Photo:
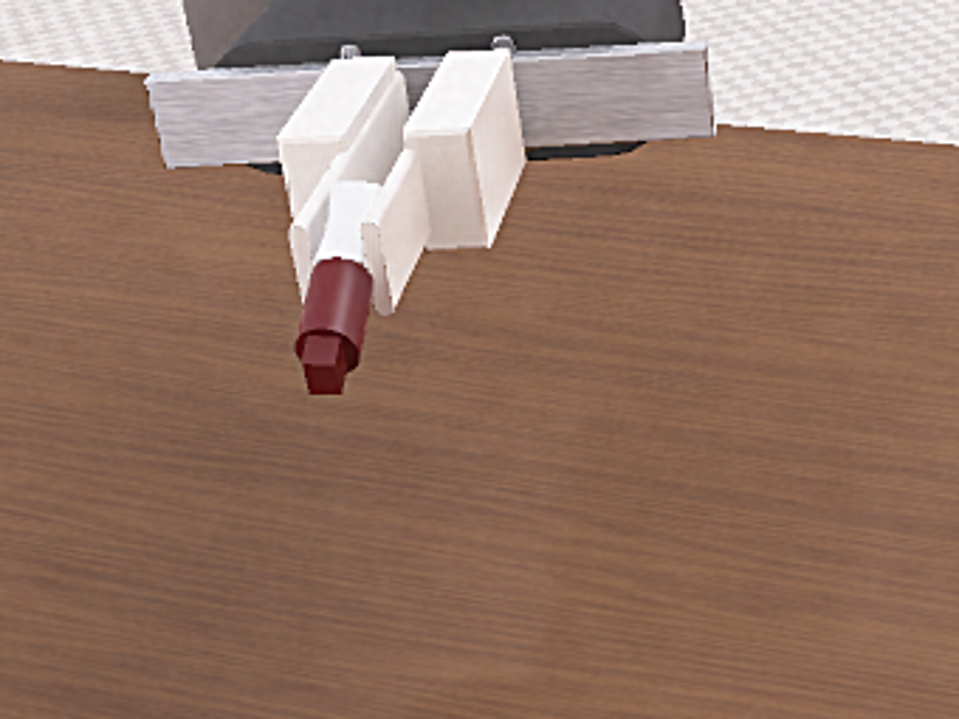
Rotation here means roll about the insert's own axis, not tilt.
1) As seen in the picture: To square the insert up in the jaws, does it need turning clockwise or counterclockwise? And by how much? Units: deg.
6.4° counterclockwise
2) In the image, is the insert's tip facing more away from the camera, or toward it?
Toward
